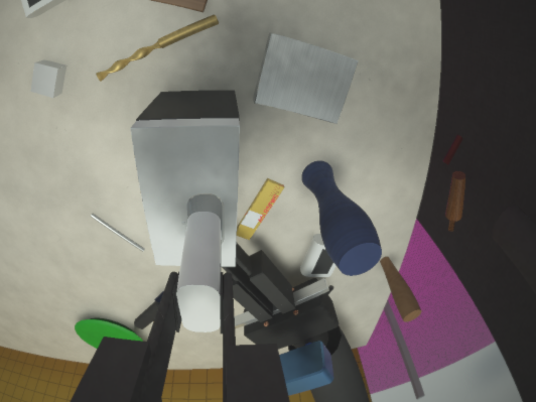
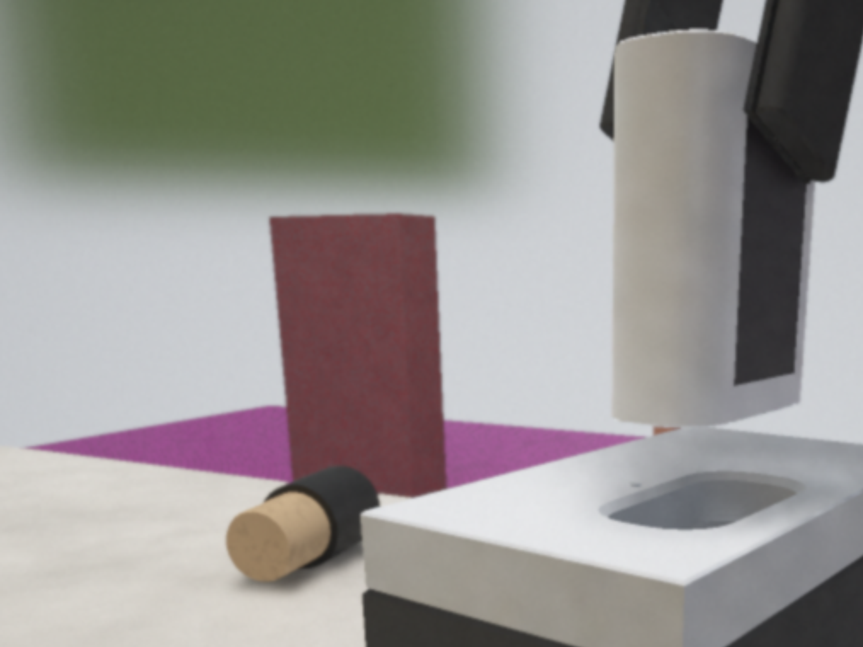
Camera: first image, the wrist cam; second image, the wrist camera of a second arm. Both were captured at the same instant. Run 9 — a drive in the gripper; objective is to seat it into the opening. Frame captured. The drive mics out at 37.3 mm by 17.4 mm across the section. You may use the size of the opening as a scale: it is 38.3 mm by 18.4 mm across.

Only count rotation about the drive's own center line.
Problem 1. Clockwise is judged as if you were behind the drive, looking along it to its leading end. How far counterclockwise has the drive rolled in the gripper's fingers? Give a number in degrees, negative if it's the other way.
0.0
